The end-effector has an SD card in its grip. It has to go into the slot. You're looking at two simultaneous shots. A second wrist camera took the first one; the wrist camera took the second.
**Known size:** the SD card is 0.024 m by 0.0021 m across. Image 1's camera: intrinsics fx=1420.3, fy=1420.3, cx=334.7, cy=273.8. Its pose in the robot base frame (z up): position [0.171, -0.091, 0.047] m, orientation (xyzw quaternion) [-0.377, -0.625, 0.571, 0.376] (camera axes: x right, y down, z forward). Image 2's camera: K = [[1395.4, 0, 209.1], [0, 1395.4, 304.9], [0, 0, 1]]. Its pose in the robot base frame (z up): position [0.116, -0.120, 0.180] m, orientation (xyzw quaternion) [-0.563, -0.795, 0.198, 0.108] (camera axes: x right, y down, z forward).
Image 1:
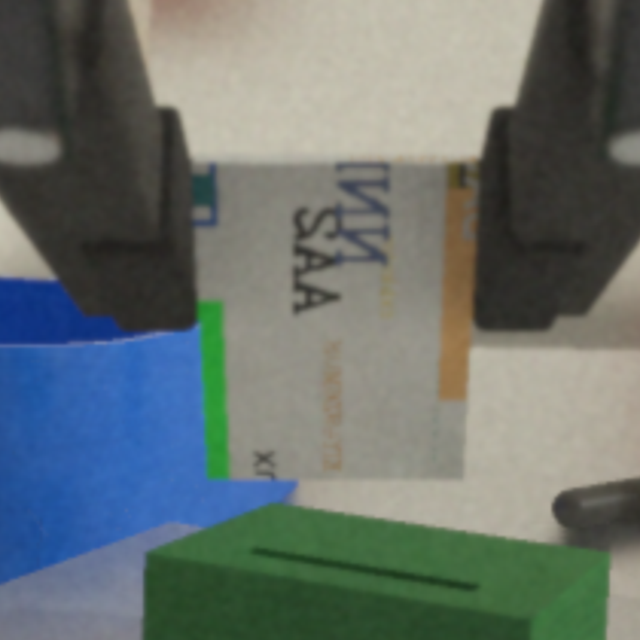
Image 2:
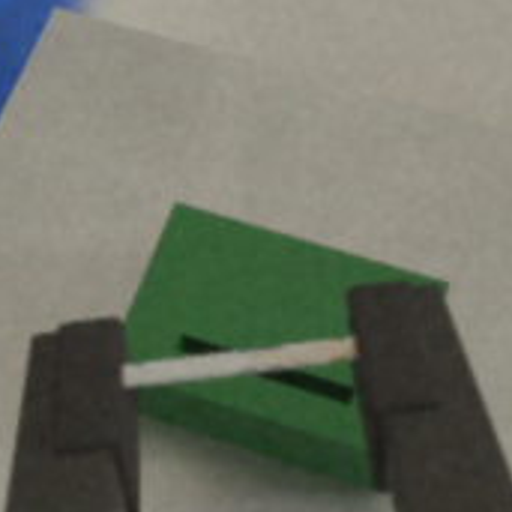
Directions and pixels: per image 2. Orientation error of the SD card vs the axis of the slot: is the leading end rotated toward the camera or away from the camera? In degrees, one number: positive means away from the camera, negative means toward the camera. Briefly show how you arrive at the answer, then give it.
If it were straight, the SD card would be seen about 24° from end-on
It's seen about 1° from end-on
Its tail end leans 24 - 1 = 23° toward the camera, so its leading end points away from the camera
Answer: 23
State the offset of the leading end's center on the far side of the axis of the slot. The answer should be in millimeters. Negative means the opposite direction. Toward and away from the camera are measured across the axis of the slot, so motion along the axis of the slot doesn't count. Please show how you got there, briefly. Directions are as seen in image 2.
Image 2: leading end at (245, 364), slot at (264, 368)
Image 1: leading end at (335, 475), slot at (358, 568)
Let g be the gap along the axis, d the offset away from image 2's camera, and s the offset to the right in image 2
s ≈ -2.4 mm
In image 2 it looks 0.6 mm out along the axis: 0.4 g + 0.92 d + 0.02 s = 0.6
In image 1 it looks 8.5 mm out along the axis: 0.96 g + 0.26 d - 0.01 s = 8.5
Solving: g = 9.8 mm, d = -3.6 mm
Answer: -3.6
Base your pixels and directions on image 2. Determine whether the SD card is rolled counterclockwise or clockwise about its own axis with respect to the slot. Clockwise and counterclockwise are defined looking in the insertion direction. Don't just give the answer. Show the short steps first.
Across its leading end, its midline runs from (244, 356) to (246, 373)
Matched to the slot, that would run from (248, 356) to (242, 372)
So it's rolled about 26° counterclockwise
Answer: counterclockwise
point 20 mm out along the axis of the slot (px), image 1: (366, 363)
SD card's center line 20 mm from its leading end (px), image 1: (335, 285)
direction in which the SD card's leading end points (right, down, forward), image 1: [0.00, 0.89, 0.45]
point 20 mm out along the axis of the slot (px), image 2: (261, 302)
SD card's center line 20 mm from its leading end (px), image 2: (241, 363)
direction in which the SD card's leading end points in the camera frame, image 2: [0.04, 0.05, 1.00]
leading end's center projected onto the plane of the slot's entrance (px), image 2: (247, 394)
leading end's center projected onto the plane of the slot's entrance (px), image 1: (331, 576)
